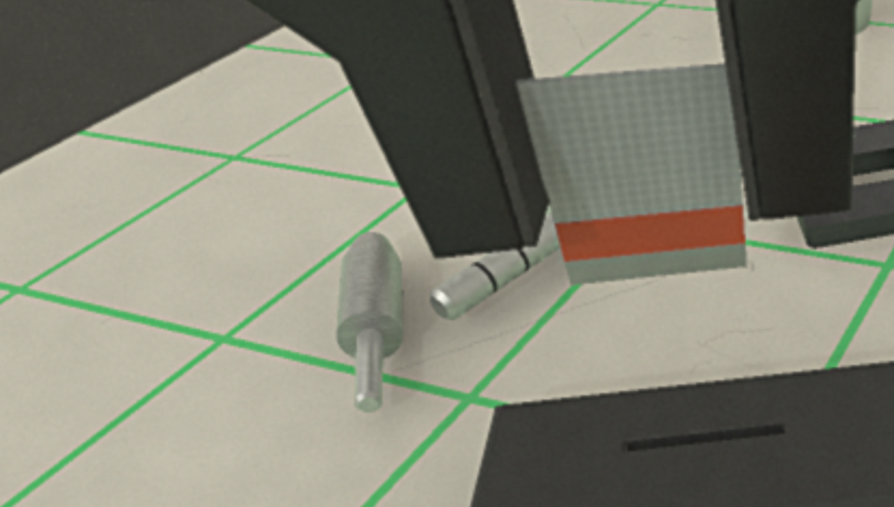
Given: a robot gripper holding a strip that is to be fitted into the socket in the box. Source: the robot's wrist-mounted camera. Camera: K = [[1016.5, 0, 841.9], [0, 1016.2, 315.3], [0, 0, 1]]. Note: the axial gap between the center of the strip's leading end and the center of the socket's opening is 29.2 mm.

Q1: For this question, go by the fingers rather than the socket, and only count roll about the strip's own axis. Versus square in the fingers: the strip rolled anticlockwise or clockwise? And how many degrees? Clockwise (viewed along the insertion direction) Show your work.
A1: Across its lower end, its midline runs from [571, 283] to [745, 264]
Square in the fingers, that would run from [572, 279] to [746, 268]
So it's rolled about 3° anticlockwise
So: anticlockwise, 3°
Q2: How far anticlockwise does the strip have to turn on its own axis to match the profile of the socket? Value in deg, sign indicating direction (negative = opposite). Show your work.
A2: Across its lower end, its midline runs from [571, 283] to [745, 264]
Matched to the socket, that would run from [572, 278] to [746, 268]
So it's rolled about 4° anticlockwise
So: -4
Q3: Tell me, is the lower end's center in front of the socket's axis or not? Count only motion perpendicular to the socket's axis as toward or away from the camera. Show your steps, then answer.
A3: Lower end at [659, 273], socket at [704, 436]
Gap along the axis ≈ 29.2 mm
Pushed straight in, it lands at [696, 448]
Its miss has a component of 10.6 px toward the viewer
Scale that way ≈ 5.1 px/mm
Offset = 10.6 / 5.1 = 2.1 mm
So: yes
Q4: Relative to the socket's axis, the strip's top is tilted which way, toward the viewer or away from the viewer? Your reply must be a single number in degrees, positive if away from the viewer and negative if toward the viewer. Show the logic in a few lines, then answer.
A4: If it were straight, the strip would be seen about 56° from end-on
It's seen about 43° from end-on
Its top leans 56 - 43 = 13° toward the viewer, so its lower end points away from the viewer
So: -13
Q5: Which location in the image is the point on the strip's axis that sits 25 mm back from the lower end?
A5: [631, 103]
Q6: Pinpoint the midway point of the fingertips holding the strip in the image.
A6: [648, 195]
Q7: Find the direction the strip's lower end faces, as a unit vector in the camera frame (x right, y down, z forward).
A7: [-0.03, 0.64, 0.76]
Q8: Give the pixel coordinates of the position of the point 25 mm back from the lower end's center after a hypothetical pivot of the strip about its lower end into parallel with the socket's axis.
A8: [618, 76]
